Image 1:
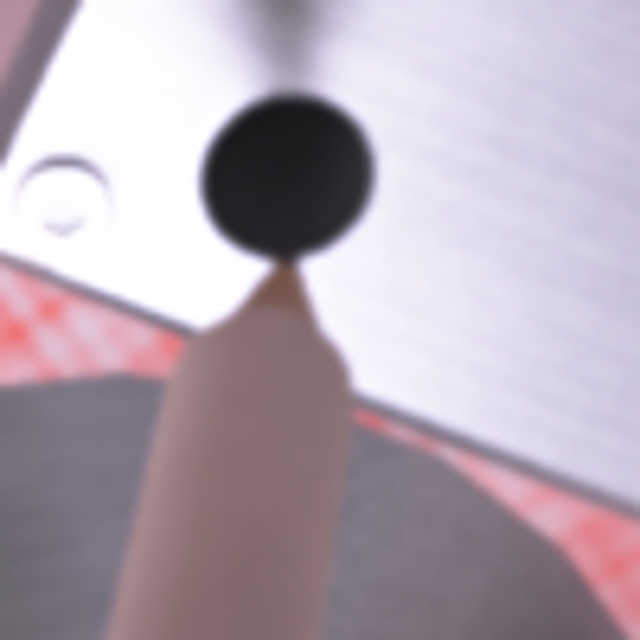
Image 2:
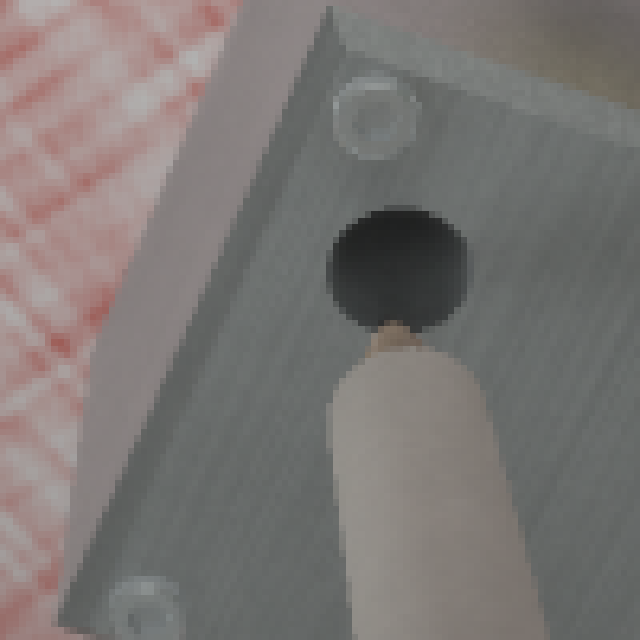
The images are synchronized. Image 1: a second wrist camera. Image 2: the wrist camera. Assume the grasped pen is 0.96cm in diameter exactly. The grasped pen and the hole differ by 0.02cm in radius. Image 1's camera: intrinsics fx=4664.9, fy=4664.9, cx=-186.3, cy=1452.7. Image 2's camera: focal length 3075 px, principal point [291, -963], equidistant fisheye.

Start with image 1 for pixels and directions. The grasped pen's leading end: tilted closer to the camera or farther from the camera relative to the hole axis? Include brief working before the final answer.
Leading end at [288, 256]
30 mm back along its center line: [242, 495]
If it were straight, that would be at [337, 523]
The difference has a component of 43.3 px closer to the camera
At about 18.45 px/mm, that's 43.3 / 18.45 = 2.3 mm
Its rear end leans asin(2.3 / 30) = 4° that way, so its leading end points farther from the camera
=> Farther

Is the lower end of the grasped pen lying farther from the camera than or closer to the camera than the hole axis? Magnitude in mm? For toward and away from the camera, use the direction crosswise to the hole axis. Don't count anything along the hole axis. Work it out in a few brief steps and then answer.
Image 1: leading end at [288, 256], hole at [286, 178]
Image 2: leading end at [389, 321], hole at [399, 271]
Let g be the gap along the axis, d the offset away from image 1's camera, and s the offset to the right in image 1
s ≈ -0.6 mm
In image 1 it looks 4.0 mm out along the axis: 0.41 g + 0.91 d = 4.0
In image 2 it looks -0.9 mm across the axis (right is positive): -0.98 d + 0.2 s = -0.9
Solving: g = 8.0 mm, d = 0.8 mm
=> 0.8 mm farther

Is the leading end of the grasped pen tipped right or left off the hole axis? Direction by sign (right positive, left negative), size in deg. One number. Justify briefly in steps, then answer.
Leading end at [288, 256]
30 mm back along its center line: [242, 495]
If it were straight, that would be at [337, 523]
The difference has a component of 88.7 px left
At about 20.8 px/mm, that's 88.7 / 20.8 = 4.3 mm
Its rear end leans asin(4.3 / 30) = 8° that way, so its leading end points right
=> 8
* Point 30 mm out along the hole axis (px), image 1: [333, 430]
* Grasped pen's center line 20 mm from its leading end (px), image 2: [410, 430]
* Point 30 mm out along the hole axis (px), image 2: [413, 499]
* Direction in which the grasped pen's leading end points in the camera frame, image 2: [-0.03, 0.08, 1.00]
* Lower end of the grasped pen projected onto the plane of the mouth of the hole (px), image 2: [386, 266]
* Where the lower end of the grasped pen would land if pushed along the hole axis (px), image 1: [277, 194]
